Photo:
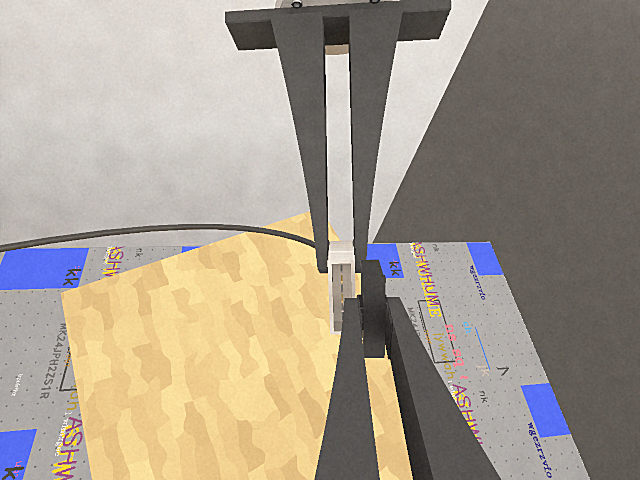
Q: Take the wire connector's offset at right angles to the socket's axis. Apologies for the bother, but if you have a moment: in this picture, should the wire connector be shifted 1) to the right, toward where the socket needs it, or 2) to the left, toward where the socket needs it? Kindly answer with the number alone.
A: 2
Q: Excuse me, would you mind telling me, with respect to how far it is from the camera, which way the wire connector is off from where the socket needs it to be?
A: Too near the camera
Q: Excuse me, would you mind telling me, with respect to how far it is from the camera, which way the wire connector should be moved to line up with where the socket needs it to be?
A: Farther from the camera
